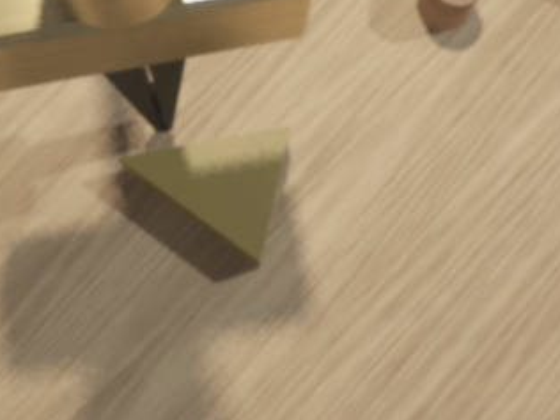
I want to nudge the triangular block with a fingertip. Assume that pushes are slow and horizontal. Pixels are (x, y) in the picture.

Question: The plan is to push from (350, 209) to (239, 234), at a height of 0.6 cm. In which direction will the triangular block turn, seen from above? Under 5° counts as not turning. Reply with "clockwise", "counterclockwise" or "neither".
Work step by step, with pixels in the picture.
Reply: In the picture, it goes mostly left.
The center of mass is at (223, 186).
The push's line passes below the center of mass.
Pushing left, below the center of mass, turns it clockwise.
Answer: clockwise
